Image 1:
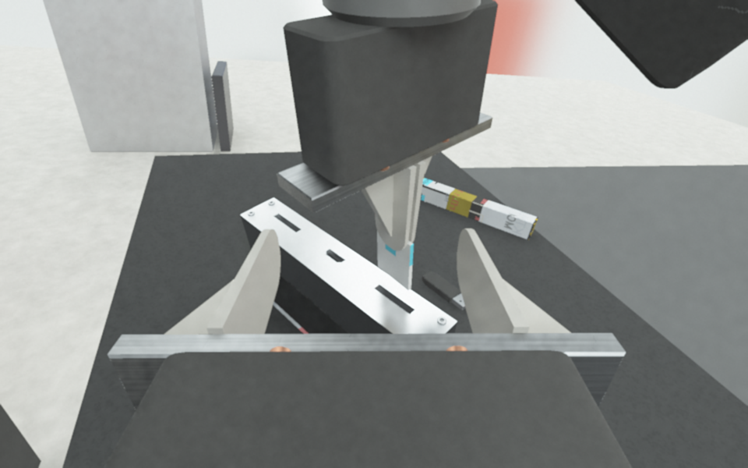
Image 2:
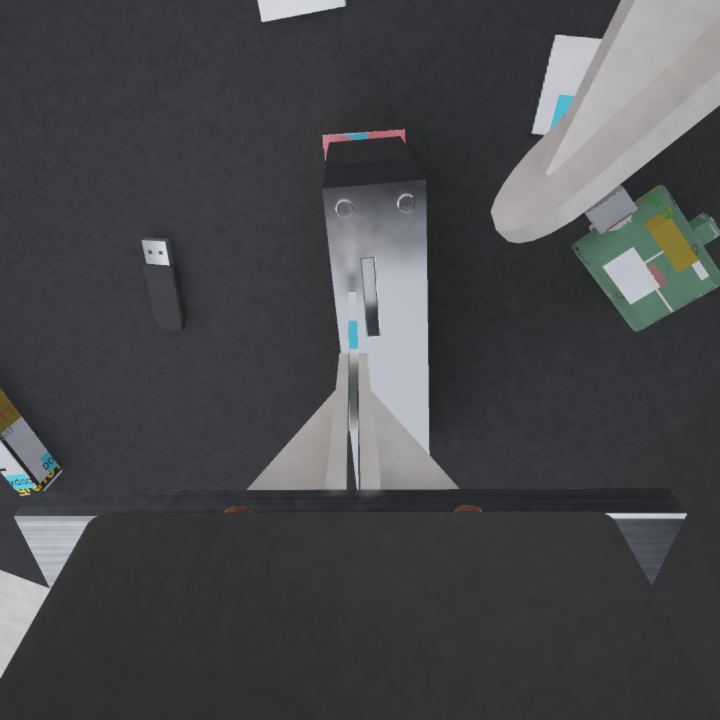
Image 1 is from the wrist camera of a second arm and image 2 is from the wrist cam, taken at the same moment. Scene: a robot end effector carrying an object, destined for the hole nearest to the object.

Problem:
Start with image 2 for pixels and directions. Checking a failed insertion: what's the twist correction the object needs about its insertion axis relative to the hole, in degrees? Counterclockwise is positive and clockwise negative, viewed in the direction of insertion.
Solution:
5°
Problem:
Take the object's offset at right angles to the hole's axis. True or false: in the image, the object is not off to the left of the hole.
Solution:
False
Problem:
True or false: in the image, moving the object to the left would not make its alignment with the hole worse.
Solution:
False
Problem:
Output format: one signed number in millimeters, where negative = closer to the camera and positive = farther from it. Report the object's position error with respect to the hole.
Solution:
5.9
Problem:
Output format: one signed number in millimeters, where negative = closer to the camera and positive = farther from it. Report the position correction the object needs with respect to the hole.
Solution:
-5.9
